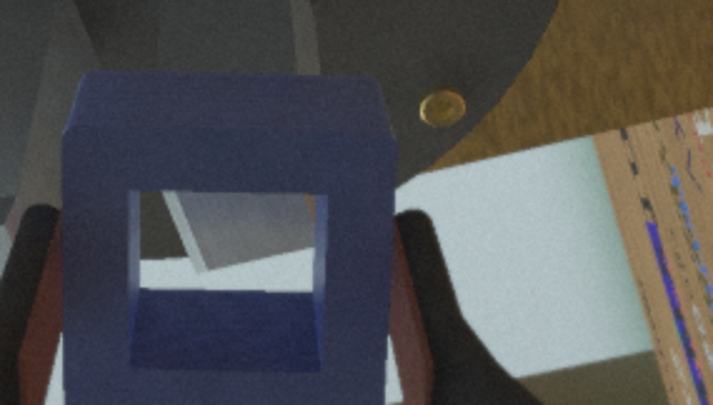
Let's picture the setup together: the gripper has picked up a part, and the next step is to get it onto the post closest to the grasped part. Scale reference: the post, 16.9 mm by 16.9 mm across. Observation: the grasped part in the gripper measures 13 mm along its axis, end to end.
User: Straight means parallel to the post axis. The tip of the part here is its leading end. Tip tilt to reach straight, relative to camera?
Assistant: 16° toward the camera.

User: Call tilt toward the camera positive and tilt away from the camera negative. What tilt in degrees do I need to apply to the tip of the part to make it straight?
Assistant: +16°

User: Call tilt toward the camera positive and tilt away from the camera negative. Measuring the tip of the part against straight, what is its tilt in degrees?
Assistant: -16°

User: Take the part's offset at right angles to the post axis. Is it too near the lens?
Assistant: Yes

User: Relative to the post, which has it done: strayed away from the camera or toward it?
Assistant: toward

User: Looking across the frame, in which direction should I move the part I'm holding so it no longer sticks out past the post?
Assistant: To the right.

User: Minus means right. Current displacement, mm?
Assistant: 2 mm

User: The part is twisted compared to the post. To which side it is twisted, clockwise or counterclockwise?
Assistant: Clockwise

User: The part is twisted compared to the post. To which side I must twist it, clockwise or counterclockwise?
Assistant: Counterclockwise

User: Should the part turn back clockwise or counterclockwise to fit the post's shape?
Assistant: counterclockwise
